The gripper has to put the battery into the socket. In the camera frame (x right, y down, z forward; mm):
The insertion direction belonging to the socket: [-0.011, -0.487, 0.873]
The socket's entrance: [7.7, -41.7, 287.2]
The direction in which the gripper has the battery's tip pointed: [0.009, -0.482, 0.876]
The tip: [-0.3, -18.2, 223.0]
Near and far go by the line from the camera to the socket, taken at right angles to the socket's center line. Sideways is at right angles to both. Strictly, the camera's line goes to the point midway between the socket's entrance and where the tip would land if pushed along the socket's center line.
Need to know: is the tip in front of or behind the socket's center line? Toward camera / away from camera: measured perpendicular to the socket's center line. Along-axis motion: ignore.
in front
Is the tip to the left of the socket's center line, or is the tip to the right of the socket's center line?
left
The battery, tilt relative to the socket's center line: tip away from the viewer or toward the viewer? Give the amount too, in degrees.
0 degrees
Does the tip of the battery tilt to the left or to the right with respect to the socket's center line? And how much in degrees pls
right, 1 degree
